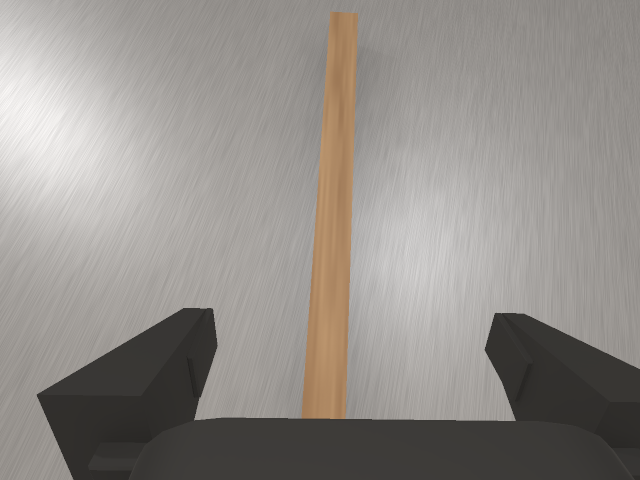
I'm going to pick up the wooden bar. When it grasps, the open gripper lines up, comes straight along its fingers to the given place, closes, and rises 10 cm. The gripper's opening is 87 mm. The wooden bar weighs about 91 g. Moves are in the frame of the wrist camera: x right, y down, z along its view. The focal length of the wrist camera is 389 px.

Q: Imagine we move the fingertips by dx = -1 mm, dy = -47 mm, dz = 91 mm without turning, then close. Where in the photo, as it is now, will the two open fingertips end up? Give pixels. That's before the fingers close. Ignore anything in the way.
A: [258, 203] and [415, 206]

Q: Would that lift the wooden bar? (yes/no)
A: no

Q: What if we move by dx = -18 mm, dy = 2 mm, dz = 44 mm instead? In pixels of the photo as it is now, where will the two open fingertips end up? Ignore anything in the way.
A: [200, 309] and [403, 312]

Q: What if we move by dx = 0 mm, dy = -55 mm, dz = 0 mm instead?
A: [214, 153] and [487, 159]
